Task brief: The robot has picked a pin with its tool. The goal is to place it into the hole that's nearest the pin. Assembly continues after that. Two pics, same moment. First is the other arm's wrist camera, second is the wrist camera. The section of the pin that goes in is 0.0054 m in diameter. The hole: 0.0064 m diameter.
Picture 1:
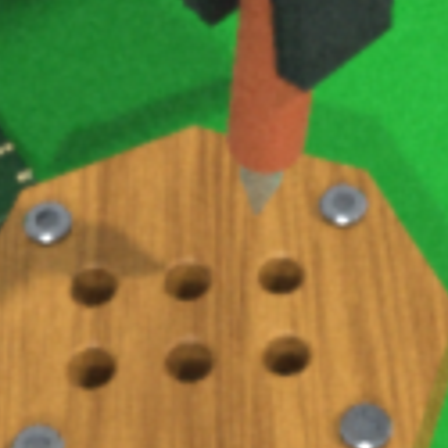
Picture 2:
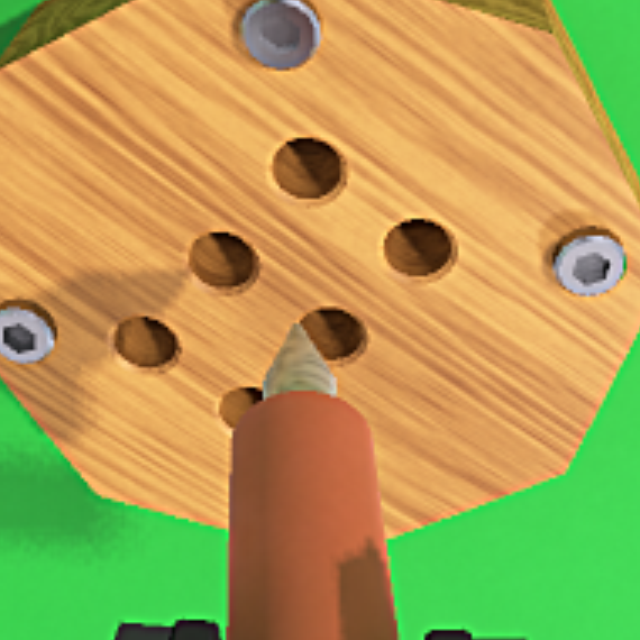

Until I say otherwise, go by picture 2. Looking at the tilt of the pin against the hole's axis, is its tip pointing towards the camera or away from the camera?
Away
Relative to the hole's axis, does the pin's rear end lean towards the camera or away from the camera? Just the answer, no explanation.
Towards
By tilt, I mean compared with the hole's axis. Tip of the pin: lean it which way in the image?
Right
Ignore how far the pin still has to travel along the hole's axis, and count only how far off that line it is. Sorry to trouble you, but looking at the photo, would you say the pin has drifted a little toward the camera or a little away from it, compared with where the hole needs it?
away
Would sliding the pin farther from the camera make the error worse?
Yes
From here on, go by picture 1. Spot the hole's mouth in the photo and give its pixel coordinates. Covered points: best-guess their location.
(280,273)
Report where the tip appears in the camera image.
(256,212)
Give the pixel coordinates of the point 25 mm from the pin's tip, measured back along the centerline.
(271,93)
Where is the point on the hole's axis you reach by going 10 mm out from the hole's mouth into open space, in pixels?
(279,230)
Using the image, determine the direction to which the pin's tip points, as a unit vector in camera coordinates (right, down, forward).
[-0.11, 0.68, 0.73]
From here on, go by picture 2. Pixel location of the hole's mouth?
(306,172)
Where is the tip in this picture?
(296,327)
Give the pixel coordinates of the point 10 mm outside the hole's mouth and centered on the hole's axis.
(298,229)
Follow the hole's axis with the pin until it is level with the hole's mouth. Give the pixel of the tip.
(310,212)
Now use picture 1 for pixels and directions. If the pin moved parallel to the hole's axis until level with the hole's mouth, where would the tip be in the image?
(259,291)
